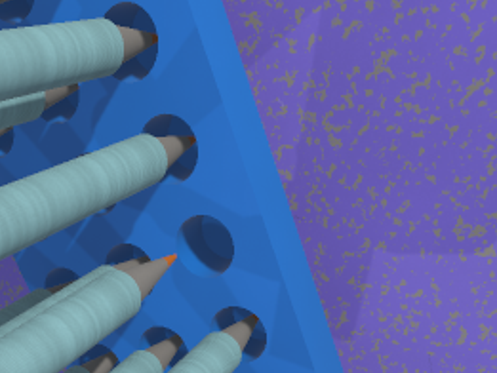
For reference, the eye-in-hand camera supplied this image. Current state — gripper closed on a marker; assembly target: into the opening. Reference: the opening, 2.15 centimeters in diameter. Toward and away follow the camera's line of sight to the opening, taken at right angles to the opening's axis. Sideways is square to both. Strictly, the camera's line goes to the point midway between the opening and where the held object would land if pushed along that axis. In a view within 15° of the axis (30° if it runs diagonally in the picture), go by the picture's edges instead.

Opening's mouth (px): [204, 247]
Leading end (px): [174, 256]
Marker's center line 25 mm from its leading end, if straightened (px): [136, 282]
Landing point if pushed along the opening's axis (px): [193, 243]
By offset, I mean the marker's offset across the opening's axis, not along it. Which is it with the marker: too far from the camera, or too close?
Too far from the camera, 2.7 mm.
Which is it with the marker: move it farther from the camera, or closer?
Move it closer to the camera, 2.7 mm.
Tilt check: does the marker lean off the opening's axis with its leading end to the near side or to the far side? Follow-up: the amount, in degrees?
0°
